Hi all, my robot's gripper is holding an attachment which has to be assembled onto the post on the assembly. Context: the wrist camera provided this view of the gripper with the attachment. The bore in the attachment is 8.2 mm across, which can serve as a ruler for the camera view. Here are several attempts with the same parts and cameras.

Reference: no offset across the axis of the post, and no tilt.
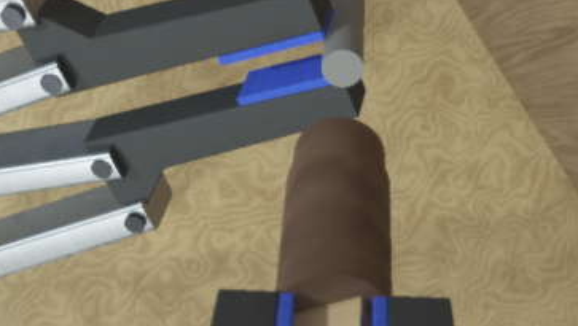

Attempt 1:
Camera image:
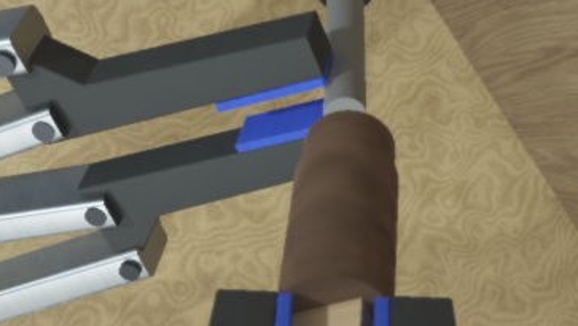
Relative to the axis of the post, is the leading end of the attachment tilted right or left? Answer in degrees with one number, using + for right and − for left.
3

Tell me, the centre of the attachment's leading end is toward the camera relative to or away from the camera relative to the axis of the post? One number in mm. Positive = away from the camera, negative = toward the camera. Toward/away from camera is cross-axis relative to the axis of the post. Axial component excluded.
-4.6

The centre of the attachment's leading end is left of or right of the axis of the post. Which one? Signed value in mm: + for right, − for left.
0.7

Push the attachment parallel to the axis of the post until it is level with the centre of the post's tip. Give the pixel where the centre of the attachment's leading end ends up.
(349, 93)

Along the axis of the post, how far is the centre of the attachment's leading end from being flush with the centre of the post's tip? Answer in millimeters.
17.3 mm

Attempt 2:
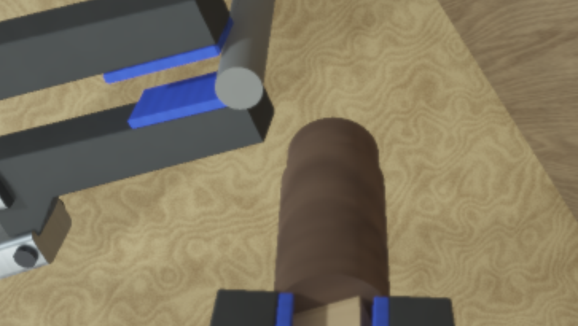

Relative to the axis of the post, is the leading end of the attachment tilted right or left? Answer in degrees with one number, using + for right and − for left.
-1

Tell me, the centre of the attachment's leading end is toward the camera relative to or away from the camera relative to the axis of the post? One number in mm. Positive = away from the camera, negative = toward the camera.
9.2

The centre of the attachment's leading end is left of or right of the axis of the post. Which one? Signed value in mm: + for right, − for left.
16.1

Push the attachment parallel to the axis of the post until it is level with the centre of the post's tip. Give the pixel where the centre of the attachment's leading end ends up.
(333, 148)

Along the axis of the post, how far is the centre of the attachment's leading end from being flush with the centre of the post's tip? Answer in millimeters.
2.1 mm

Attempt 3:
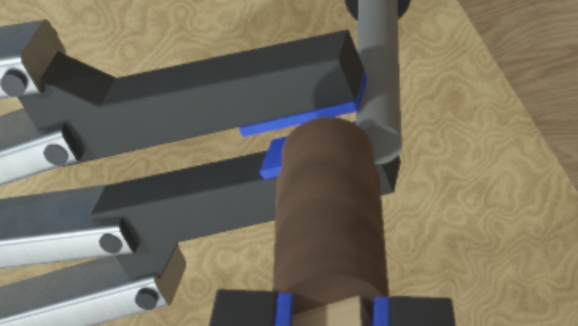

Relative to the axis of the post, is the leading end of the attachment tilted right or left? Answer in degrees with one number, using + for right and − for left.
-2

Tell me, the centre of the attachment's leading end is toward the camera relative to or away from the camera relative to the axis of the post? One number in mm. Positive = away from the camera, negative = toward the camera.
0.7

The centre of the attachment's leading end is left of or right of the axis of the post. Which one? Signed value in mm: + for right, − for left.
-8.2

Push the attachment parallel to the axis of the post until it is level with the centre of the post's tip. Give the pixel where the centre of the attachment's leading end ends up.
(328, 147)

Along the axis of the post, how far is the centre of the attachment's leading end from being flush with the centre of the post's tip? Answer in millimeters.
2.3 mm

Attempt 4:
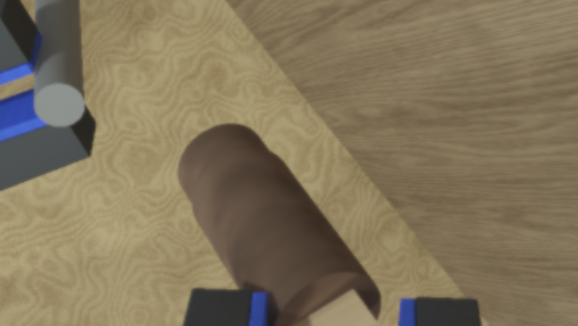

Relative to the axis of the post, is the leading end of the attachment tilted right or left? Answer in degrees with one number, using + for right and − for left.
-15

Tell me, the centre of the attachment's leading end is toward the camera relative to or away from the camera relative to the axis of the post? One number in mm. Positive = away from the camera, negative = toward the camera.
12.1

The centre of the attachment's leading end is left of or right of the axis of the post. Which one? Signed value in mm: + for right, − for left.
23.7

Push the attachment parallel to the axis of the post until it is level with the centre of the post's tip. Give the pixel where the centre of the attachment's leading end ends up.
(219, 156)

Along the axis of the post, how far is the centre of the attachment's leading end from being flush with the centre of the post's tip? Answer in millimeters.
1.9 mm
